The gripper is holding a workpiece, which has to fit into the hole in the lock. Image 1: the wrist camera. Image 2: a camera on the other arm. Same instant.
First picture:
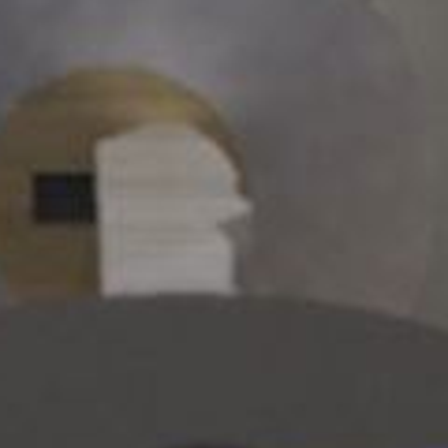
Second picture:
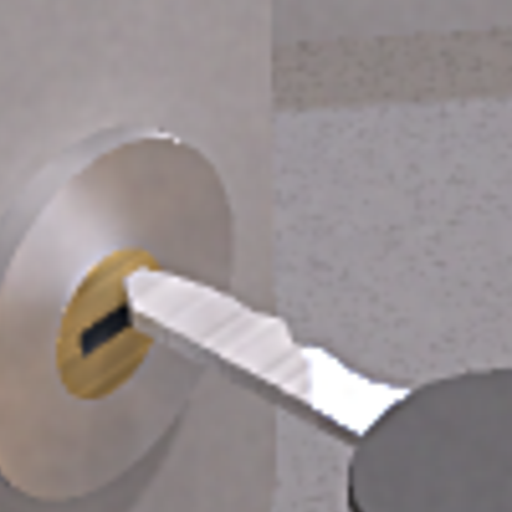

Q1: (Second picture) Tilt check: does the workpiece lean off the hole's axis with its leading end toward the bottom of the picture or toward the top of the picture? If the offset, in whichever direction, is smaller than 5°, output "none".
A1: none
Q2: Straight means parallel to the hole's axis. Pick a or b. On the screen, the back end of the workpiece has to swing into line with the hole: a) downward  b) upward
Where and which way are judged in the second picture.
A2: b
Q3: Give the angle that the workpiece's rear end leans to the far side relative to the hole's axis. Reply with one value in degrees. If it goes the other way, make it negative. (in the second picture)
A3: 1
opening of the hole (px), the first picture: [110, 199]
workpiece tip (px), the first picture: [167, 145]
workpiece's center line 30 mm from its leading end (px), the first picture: [192, 364]
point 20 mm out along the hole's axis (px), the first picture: [126, 322]
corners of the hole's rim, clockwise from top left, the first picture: [31, 171], [189, 171], [189, 226], [31, 226]
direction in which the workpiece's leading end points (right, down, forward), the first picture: [0.01, -0.32, 0.95]
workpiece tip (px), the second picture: [132, 283]
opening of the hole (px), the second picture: [111, 324]
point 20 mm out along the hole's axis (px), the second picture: [308, 421]
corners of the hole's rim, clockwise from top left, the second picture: [78, 332], [140, 290], [142, 317], [81, 359]
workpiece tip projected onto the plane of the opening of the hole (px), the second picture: [130, 282]
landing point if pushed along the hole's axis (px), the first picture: [167, 144]
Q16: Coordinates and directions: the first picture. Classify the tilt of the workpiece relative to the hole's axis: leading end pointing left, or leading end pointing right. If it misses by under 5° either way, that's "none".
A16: none
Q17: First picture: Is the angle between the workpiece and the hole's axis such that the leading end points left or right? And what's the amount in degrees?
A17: right, 1°
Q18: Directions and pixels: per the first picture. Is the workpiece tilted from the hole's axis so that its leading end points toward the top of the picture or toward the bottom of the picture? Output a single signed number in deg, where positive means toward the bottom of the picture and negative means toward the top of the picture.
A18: -2
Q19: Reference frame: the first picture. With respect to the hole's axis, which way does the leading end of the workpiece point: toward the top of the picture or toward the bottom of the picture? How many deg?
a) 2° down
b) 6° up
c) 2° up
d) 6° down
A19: c
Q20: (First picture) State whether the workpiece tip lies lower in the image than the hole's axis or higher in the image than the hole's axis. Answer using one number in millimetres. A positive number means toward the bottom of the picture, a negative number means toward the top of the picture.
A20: -2.5
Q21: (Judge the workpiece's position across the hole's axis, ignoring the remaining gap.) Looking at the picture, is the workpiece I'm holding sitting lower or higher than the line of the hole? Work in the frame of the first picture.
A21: higher
